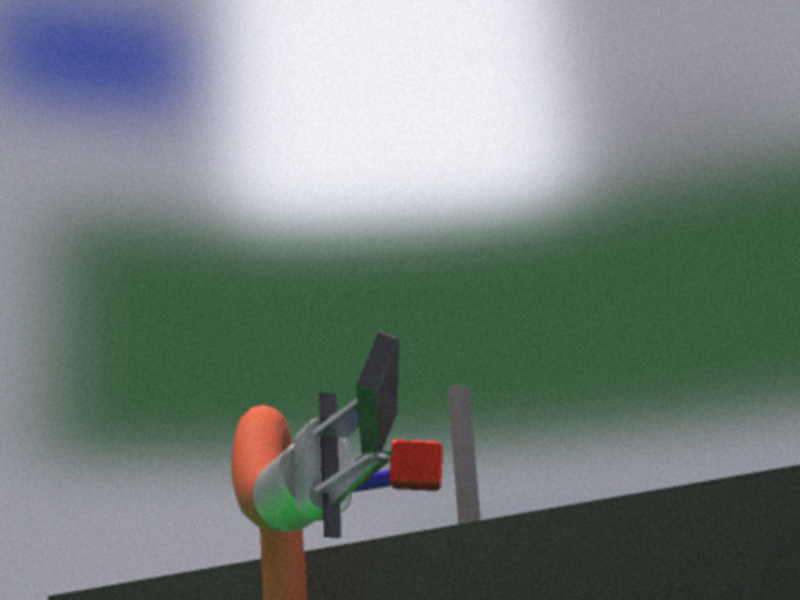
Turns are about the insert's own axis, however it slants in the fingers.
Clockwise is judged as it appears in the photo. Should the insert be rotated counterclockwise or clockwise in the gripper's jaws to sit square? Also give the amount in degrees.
Counterclockwise, 24°
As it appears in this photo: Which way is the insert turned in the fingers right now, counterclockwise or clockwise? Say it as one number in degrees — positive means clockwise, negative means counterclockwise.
24
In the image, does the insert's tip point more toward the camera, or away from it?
Toward
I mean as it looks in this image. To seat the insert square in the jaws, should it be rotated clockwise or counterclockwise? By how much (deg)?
Counterclockwise, 24°
